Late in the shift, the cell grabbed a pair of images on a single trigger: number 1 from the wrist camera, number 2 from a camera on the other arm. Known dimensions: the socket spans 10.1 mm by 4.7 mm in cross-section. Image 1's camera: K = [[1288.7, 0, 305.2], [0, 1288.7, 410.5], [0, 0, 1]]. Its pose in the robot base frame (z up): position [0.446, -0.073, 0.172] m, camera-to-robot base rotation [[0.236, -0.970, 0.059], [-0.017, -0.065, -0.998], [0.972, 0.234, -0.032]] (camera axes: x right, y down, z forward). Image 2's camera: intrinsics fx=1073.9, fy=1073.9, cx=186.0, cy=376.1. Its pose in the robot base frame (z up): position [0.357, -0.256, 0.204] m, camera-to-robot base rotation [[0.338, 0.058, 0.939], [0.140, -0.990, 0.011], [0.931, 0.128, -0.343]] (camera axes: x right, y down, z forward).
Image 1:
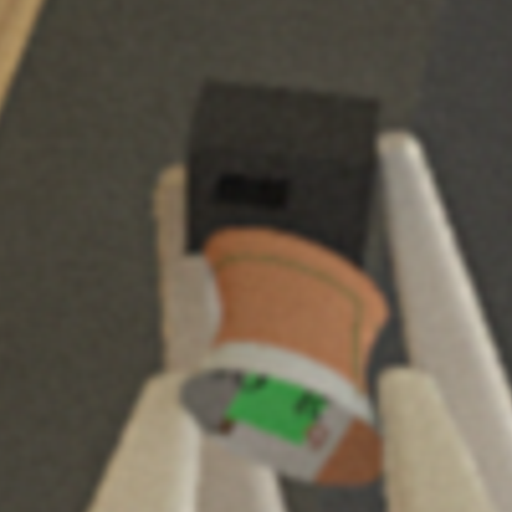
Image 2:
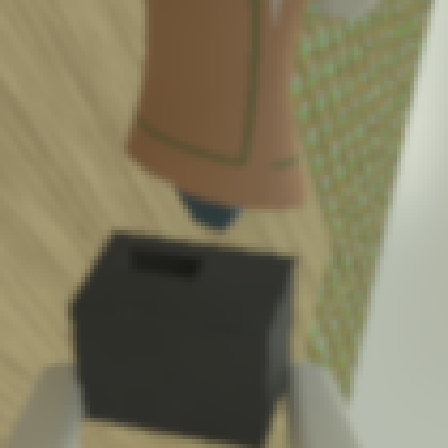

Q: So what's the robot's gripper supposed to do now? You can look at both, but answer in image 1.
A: Tilt the held component's back end 2° to the far side, pivoting on its tip. Twist it 22° counterclockwise, as seen from its back end. Move the held component 0.0075 m left and 0.0028 m to the near side. Then slide it straight in.
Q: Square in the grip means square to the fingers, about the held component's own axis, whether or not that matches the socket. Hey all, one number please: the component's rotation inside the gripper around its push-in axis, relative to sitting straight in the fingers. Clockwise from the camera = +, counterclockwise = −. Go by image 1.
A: 27°
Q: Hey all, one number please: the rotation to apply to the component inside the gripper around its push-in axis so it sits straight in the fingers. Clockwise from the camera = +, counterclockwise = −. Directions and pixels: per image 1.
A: -27°
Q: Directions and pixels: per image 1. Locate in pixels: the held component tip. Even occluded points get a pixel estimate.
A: (298, 254)
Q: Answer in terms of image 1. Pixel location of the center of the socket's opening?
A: (249, 191)
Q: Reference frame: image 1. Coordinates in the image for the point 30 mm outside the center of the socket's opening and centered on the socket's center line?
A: (225, 322)
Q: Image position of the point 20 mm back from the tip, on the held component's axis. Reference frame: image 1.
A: (292, 342)
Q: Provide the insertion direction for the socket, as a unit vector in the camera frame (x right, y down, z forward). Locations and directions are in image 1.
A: [0.06, -0.63, 0.78]
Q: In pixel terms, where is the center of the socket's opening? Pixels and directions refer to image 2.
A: (161, 263)
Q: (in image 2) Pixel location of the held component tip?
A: (210, 224)
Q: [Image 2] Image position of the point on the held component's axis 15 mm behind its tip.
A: (215, 105)
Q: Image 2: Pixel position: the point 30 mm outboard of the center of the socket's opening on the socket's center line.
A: (152, 34)
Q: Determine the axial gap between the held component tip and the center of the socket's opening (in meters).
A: 0.0090 m
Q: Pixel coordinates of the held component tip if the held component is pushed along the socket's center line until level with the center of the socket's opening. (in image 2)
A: (210, 286)
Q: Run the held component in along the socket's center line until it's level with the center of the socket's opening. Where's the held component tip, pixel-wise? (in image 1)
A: (302, 218)
